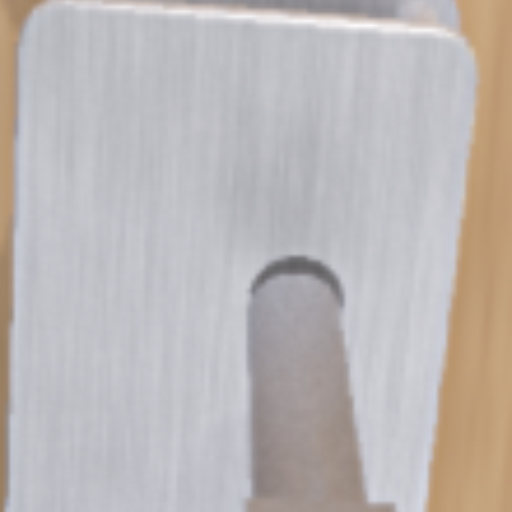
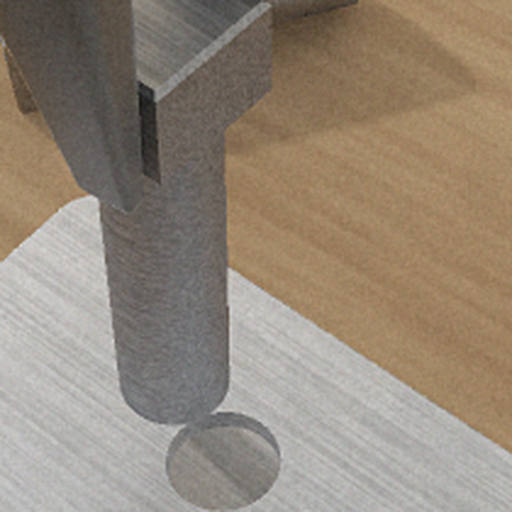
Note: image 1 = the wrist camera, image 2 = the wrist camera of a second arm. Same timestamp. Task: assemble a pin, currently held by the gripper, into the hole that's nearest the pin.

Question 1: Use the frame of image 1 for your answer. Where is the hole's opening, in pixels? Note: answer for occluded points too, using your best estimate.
(296, 299)
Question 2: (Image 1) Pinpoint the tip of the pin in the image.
(293, 315)
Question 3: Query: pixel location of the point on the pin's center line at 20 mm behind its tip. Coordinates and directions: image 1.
(303, 431)
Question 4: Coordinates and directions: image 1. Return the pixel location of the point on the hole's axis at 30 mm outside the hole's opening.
(296, 459)
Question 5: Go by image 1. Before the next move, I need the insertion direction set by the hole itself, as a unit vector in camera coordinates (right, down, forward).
[0.01, -0.27, 0.96]
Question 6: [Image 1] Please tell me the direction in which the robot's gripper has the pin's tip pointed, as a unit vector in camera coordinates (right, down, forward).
[-0.04, -0.30, 0.95]
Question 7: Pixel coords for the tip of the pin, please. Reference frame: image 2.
(174, 378)
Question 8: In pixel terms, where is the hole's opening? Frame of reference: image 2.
(223, 460)
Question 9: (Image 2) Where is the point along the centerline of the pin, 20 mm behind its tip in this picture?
(165, 241)
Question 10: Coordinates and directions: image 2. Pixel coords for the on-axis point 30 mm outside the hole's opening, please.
(198, 275)
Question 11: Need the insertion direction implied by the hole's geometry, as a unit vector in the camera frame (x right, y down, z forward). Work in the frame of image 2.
[0.07, 0.50, 0.86]
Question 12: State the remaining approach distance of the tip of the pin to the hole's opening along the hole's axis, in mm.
11 mm
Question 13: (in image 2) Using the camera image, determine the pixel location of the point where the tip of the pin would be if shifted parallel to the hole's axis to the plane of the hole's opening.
(184, 441)
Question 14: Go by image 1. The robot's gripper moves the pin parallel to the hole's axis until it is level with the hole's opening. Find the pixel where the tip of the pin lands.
(293, 265)
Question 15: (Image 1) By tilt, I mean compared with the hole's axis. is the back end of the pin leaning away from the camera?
yes
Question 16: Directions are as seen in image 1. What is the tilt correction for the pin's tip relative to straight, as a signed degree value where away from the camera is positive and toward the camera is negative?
+2°
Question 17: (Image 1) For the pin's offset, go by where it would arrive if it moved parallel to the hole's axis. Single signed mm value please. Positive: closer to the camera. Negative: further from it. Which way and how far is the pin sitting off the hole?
4
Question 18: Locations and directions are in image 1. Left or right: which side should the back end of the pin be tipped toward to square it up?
Left
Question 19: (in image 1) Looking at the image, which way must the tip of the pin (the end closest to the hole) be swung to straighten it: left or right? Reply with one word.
right
